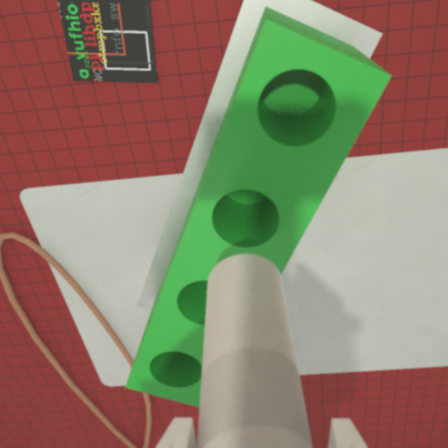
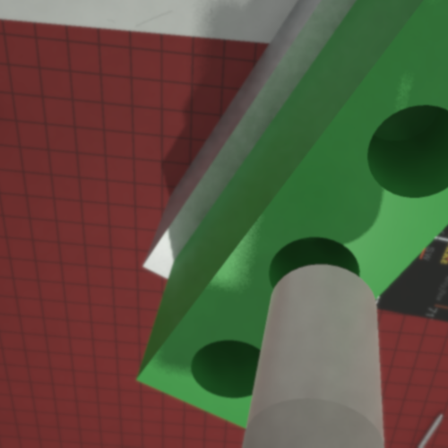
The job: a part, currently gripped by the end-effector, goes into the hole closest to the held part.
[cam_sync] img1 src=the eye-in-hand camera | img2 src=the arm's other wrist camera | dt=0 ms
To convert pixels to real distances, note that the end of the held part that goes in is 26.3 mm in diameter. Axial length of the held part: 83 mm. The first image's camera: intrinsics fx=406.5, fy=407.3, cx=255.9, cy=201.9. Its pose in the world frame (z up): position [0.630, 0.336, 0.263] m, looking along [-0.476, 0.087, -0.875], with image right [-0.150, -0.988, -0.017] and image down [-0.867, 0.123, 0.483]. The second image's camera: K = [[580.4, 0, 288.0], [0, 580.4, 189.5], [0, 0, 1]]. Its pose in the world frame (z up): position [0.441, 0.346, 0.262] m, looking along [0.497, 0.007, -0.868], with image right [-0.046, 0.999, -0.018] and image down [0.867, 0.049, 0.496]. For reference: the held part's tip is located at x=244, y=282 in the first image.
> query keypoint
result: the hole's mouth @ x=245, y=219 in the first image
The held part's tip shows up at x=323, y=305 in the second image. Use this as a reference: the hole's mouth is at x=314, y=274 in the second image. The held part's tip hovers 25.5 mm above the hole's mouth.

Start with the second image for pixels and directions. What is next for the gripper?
Tilt the part's back end 4 degrees right, pivoting on its tip. Shift the part 2 mm left and 10 mm farther from the camera. Then guide it straight in.
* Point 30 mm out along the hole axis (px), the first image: x=242, y=266
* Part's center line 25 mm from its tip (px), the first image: x=248, y=336
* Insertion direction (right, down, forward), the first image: [0.02, -0.48, 0.88]
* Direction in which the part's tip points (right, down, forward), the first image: [-0.06, -0.48, 0.87]
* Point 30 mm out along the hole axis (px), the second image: x=316, y=348
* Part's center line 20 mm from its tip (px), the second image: x=319, y=364
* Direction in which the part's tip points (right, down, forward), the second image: [0.10, -0.48, 0.87]
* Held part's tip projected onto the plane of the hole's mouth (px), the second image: x=320, y=245
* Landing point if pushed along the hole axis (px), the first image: x=247, y=241

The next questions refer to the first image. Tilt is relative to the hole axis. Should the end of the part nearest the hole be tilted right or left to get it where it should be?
right

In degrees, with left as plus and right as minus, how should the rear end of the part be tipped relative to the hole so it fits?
+5°
